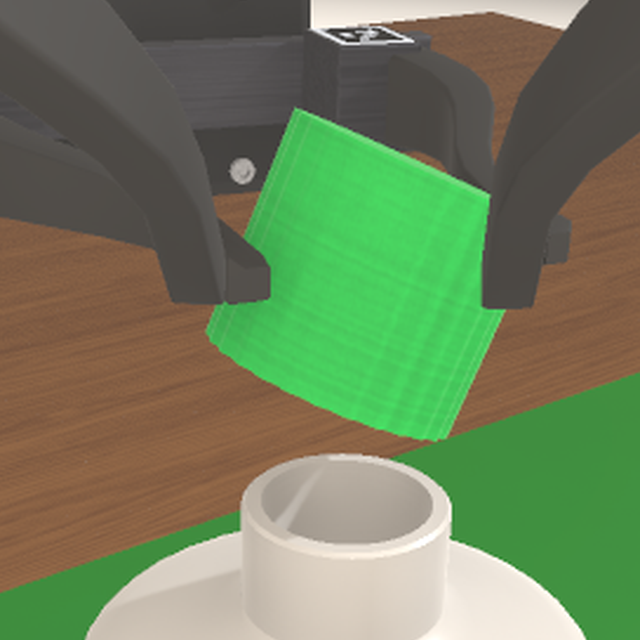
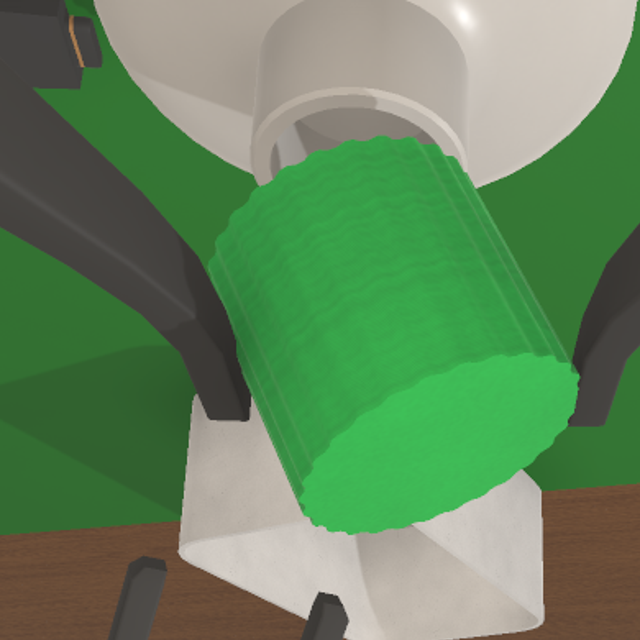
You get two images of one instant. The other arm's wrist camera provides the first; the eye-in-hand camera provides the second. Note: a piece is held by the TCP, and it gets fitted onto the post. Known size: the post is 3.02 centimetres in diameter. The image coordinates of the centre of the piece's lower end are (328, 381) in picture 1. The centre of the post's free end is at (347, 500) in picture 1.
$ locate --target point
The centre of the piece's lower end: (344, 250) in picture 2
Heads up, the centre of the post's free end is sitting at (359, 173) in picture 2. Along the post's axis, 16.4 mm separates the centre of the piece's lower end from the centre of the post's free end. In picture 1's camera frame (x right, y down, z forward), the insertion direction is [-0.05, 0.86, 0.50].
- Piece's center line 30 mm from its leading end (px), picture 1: (415, 178)
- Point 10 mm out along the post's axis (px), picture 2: (357, 234)
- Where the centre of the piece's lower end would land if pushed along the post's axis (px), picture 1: (325, 485)
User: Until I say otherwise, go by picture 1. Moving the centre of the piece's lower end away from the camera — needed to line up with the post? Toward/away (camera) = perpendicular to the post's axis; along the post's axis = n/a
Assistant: No
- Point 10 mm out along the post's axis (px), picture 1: (349, 437)
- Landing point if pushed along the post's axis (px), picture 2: (349, 146)
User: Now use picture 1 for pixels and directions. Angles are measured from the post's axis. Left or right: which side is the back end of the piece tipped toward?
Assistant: Right
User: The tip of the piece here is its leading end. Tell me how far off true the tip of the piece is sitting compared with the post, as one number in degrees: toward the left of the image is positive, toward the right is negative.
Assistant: 21.0°
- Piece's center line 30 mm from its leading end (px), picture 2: (437, 439)
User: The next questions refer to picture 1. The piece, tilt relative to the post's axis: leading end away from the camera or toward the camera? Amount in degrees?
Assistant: Toward, 12.8°
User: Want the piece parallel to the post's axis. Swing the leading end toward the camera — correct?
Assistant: No
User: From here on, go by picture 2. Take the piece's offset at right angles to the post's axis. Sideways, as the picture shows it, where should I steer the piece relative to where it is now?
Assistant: Further right
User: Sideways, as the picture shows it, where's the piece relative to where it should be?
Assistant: Too far left
